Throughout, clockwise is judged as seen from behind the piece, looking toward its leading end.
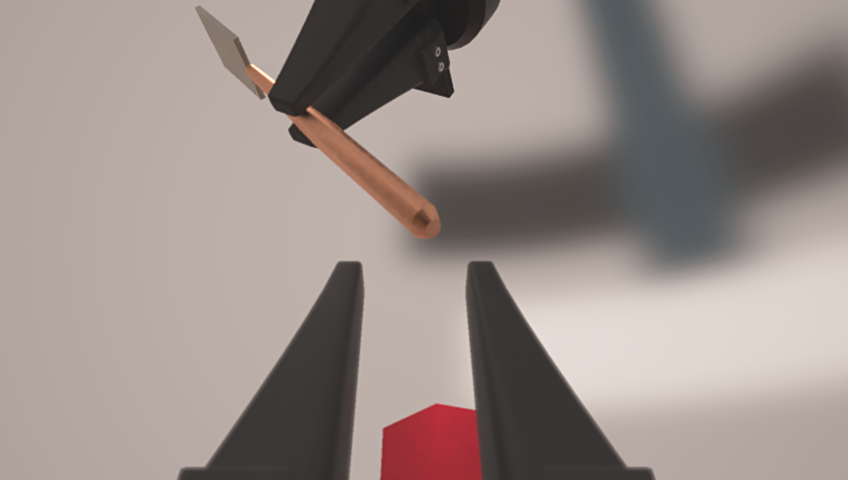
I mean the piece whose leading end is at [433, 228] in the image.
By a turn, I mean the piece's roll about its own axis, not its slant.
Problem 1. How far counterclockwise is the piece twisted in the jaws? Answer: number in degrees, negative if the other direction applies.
+6
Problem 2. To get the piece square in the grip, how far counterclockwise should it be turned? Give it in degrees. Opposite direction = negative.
-6
